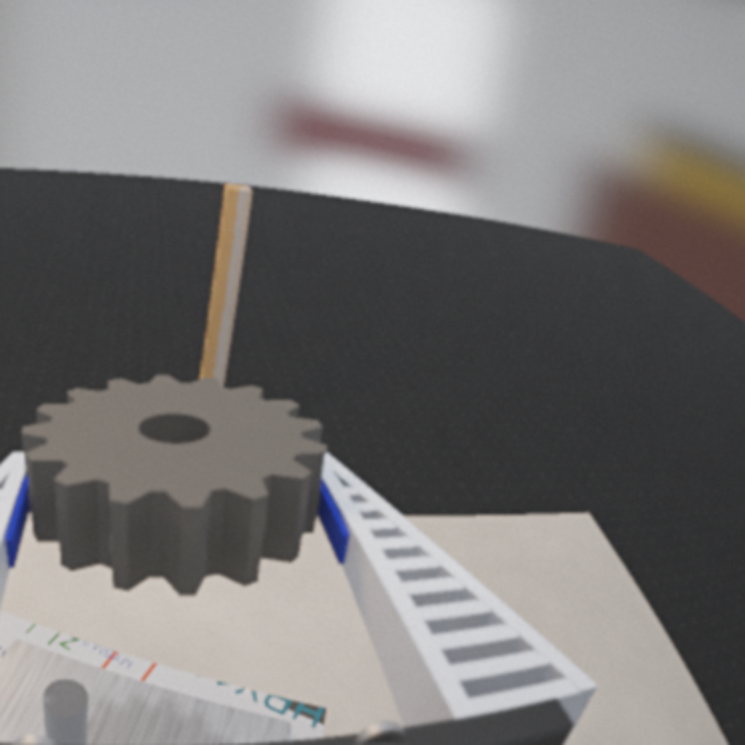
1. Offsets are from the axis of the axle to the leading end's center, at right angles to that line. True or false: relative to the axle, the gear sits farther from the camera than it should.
True
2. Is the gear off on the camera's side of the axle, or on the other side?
the other side
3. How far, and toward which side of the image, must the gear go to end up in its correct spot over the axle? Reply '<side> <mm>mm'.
left 21mm
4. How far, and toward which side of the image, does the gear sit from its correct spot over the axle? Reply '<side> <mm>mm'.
right 21mm
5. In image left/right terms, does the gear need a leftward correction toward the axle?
Yes
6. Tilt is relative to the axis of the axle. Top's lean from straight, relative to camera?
10.3° away from the camera.
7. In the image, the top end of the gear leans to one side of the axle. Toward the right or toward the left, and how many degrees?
Toward the left, 4.4°
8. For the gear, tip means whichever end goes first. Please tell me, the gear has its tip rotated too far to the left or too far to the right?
Too far to the right.
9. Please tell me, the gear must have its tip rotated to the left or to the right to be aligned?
To the left.
